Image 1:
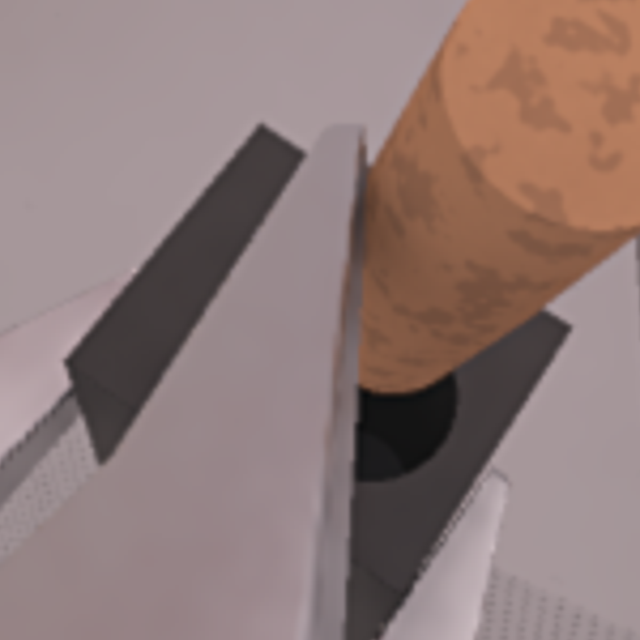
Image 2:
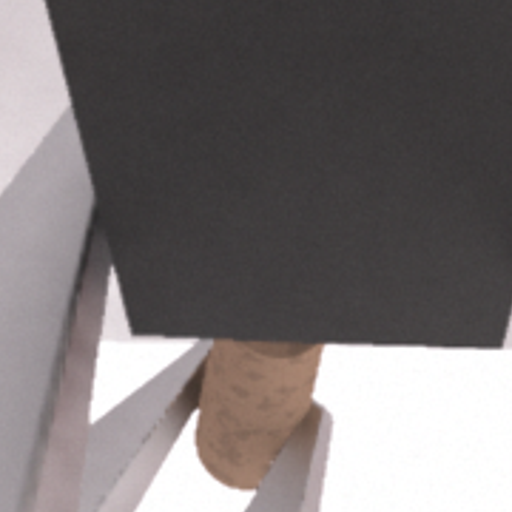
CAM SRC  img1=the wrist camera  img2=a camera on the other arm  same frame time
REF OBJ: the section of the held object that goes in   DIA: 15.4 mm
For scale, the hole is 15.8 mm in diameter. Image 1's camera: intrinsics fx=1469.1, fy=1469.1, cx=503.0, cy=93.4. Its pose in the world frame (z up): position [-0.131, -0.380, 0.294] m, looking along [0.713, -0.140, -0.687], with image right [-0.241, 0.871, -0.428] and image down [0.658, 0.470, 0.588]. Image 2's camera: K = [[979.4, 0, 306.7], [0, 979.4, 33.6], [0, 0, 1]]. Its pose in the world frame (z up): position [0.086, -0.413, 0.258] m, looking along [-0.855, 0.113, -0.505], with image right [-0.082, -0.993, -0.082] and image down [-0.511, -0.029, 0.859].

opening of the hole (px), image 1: (371, 394)
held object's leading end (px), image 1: (390, 311)
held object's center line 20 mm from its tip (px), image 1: (461, 229)
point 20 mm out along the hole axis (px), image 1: (392, 325)
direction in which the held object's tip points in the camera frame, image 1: [-0.31, 0.41, 0.86]
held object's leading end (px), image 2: (278, 306)
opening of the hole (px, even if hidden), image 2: (264, 231)
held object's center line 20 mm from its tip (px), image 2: (261, 373)
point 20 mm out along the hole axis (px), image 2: (270, 326)
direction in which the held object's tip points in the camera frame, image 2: [0.14, -0.67, -0.73]
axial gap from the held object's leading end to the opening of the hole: 17.9 mm
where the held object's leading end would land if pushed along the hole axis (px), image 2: (274, 219)
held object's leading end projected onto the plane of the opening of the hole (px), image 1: (371, 374)

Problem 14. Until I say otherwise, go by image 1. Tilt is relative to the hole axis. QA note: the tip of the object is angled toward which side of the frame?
Left

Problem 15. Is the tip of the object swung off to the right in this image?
No.

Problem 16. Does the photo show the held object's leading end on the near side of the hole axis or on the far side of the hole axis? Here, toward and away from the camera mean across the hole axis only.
far side

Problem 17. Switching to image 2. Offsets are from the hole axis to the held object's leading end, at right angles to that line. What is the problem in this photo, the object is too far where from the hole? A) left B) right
B

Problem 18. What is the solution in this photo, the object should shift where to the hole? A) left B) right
A

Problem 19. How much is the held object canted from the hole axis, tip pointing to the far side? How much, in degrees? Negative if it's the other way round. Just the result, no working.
-4
